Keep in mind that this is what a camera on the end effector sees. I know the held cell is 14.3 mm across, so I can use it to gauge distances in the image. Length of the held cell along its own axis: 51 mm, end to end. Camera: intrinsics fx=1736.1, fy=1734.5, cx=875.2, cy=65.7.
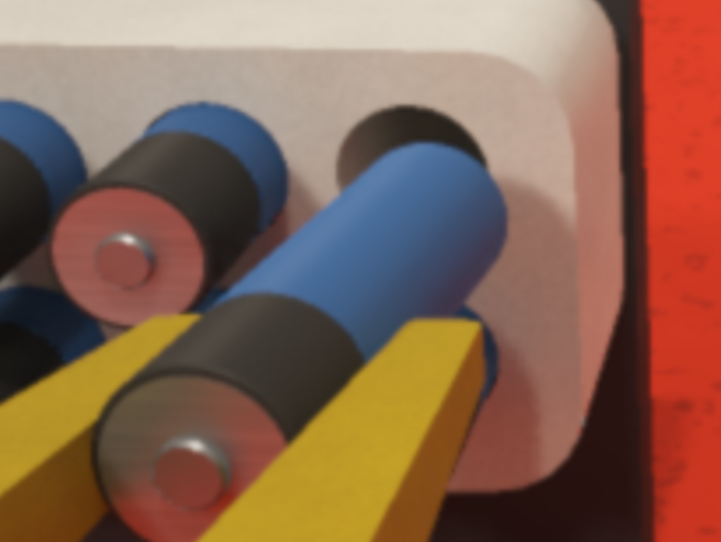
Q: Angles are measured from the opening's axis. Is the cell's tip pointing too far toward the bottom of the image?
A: Yes
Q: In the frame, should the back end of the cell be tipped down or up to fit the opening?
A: down
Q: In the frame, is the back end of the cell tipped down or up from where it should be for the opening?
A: up
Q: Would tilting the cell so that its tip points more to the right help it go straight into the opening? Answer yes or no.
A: no
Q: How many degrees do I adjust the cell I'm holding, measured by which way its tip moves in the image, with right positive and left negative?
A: -4°
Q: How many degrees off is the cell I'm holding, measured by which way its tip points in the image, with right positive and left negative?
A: 4°
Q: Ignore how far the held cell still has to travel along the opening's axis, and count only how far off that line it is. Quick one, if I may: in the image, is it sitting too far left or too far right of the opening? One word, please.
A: right
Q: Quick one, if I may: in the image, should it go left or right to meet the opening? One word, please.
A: left
